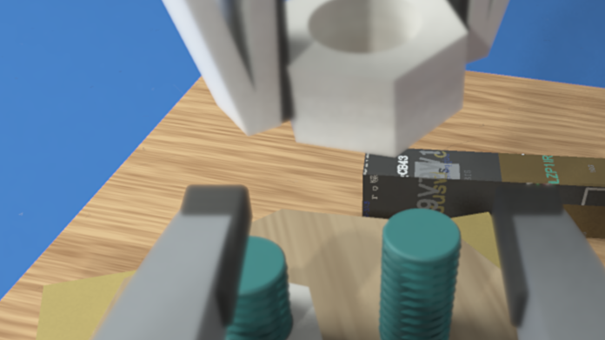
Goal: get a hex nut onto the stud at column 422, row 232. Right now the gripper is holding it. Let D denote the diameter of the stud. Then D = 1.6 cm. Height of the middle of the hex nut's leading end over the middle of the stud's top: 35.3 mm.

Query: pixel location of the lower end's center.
[368, 97]

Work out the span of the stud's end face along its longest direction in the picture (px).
74 px

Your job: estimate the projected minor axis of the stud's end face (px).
49 px

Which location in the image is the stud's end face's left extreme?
[385, 230]

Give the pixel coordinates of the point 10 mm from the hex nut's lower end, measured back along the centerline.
[365, 42]

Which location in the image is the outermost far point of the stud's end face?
[422, 208]

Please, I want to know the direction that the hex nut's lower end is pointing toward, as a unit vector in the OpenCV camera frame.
[0.04, 0.71, 0.70]

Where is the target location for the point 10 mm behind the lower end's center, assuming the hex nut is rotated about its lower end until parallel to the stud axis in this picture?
[369, 38]

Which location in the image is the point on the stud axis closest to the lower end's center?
[435, 72]

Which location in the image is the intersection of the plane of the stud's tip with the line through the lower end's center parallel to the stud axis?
[365, 260]

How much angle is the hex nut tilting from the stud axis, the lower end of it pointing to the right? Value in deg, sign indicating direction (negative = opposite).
3

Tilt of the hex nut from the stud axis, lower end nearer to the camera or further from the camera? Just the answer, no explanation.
Further

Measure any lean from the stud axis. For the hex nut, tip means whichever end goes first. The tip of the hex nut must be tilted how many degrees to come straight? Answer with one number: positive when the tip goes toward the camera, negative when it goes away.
+7°

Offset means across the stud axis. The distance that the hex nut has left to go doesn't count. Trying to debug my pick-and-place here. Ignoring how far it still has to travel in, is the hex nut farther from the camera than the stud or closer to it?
Closer
